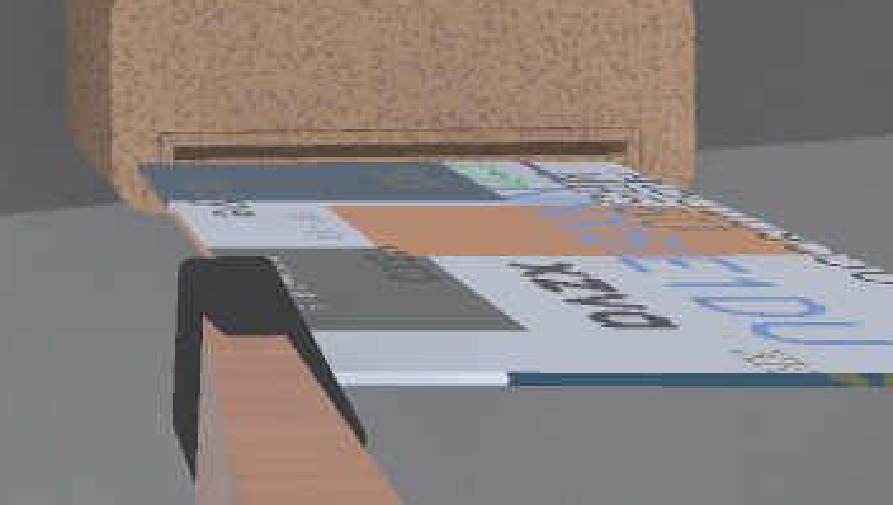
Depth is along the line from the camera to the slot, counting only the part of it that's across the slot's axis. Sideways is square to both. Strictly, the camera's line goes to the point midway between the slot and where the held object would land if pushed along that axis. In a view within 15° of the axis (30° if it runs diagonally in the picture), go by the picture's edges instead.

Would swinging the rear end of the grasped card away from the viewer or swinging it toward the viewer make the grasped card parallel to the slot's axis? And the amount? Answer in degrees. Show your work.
Tip at [373, 166]
50 mm back along its center line: [527, 261]
If it were straight, that would be at [560, 280]
The difference has a component of 37.0 px toward the viewer
At about 11.5 px/mm, that's 37.0 / 11.5 = 3.2 mm
Its rear end leans asin(3.2 / 50) = 4° that way, so its tip points away from the viewer
So: 4° away
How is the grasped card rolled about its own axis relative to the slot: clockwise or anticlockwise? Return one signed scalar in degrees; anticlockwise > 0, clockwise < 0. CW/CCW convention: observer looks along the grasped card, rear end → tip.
0
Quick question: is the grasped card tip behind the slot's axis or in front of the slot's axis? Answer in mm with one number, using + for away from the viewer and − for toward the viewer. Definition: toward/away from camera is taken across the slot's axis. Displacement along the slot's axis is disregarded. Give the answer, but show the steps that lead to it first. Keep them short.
Tip at [373, 166], slot at [402, 150]
Gap along the axis ≈ 8.3 mm
Pushed straight in, it lands at [350, 152]
Its miss has a component of 43.9 px toward the viewer
Scale that way ≈ 8.33 px/mm
Offset = 43.9 / 8.33 = 5.3 mm
So: -5.3
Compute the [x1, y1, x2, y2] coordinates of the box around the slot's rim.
[181, 141, 622, 160]
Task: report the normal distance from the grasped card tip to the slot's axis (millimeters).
6.2
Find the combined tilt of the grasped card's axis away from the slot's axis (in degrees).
4
